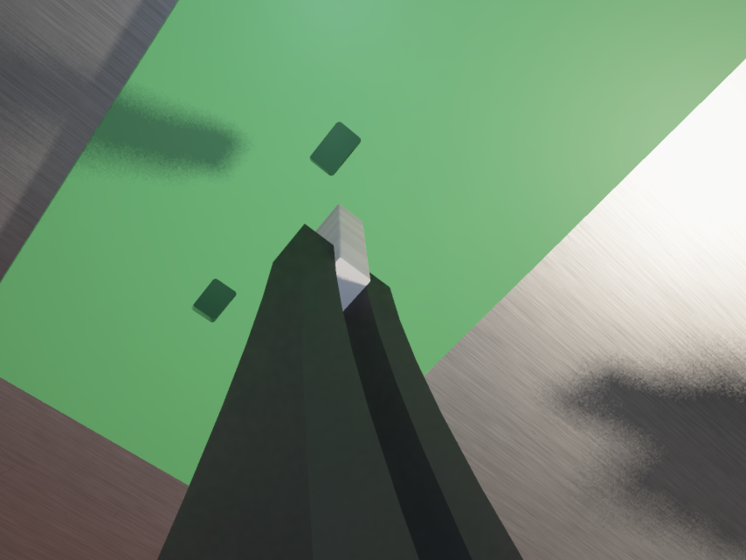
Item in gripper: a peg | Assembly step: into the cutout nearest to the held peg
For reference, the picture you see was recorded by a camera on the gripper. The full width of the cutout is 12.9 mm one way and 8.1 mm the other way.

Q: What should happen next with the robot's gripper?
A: Shift the peg 8.8 mm toward the top of the picture. Then guide it straight in.

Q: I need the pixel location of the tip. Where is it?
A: [333, 233]

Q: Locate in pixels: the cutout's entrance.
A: [335, 149]

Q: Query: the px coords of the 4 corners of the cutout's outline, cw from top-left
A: [338, 120], [362, 139], [331, 177], [308, 158]

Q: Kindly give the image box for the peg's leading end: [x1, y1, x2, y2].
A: [305, 203, 363, 261]

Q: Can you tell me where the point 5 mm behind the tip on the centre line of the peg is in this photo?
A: [333, 241]

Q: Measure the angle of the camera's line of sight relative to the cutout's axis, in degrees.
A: 12

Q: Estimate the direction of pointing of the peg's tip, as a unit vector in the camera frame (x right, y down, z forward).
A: [0.00, -0.41, 0.91]

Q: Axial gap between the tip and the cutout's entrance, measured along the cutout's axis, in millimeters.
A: Can't tell exactly when looking along the axis: about 38 to 55 mm. A side view would help.

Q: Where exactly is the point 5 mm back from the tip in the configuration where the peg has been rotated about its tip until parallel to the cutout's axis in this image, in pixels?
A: [333, 241]

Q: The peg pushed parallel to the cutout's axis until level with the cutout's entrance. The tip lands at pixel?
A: [333, 181]
